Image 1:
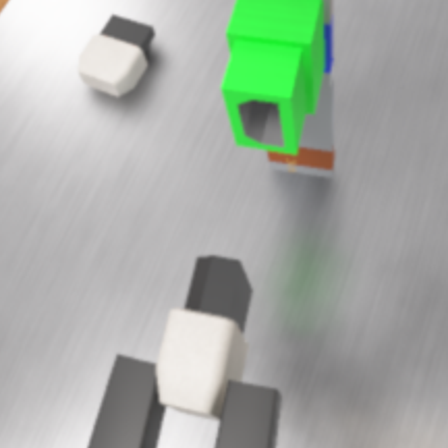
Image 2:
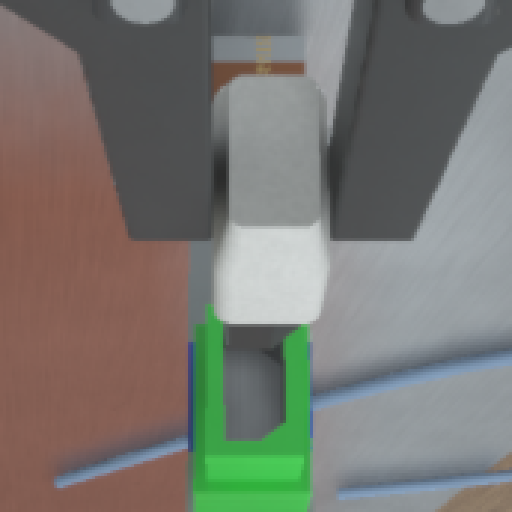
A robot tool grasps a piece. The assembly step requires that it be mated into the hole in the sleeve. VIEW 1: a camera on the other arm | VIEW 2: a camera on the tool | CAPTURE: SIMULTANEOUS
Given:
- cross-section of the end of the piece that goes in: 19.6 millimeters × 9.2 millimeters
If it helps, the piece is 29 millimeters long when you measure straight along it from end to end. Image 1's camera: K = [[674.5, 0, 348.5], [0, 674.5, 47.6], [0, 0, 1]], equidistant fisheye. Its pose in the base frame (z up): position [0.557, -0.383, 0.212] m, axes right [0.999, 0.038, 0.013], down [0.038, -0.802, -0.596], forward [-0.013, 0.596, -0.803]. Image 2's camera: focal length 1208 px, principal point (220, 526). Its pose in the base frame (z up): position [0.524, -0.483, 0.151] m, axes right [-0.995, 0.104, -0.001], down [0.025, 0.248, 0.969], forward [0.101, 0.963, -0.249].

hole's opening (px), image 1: (261, 123)
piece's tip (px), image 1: (225, 271)
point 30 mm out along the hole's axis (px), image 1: (230, 248)
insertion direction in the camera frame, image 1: [0.15, -0.79, 0.59]
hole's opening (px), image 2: (254, 378)
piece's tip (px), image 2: (263, 277)
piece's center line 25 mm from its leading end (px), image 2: (272, 173)
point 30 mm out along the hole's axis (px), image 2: (261, 294)
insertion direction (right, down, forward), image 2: [0.00, 0.25, 0.97]
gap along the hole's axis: 35 mm
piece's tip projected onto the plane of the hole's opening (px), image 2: (254, 379)
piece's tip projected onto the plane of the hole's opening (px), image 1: (261, 123)
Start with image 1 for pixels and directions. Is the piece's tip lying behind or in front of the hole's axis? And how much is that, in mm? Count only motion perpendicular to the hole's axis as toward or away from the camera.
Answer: 0 mm
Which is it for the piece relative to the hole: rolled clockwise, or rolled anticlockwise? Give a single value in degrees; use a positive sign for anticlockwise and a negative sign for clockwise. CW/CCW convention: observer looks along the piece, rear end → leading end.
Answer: 0
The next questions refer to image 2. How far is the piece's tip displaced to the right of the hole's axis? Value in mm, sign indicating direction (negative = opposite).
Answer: 0
